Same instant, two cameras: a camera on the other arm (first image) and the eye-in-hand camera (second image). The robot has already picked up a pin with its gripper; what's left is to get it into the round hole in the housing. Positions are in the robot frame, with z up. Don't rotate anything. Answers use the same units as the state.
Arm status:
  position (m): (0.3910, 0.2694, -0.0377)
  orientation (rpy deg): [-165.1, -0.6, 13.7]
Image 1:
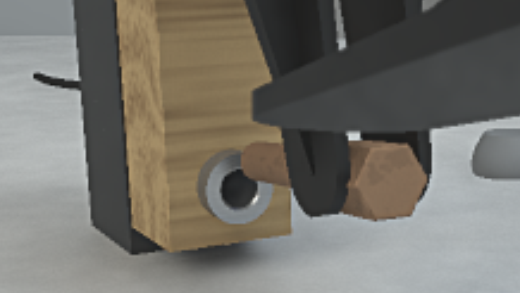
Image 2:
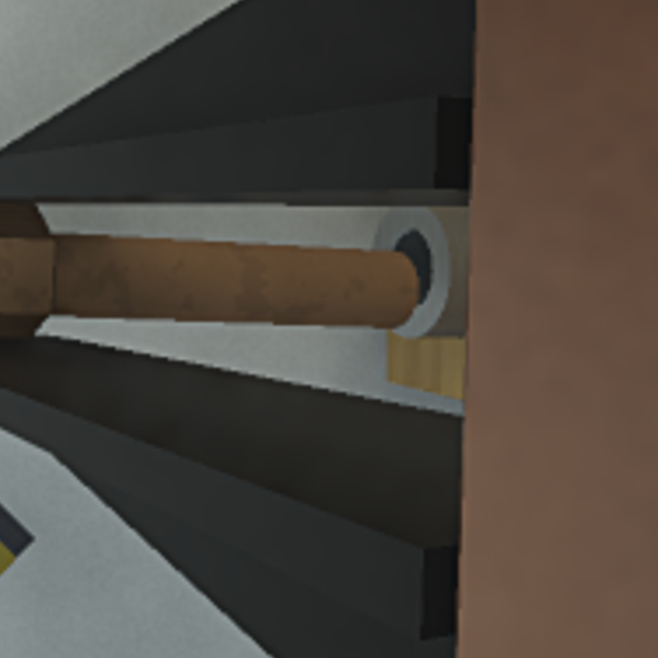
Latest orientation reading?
[-165.1, -0.6, 13.7]
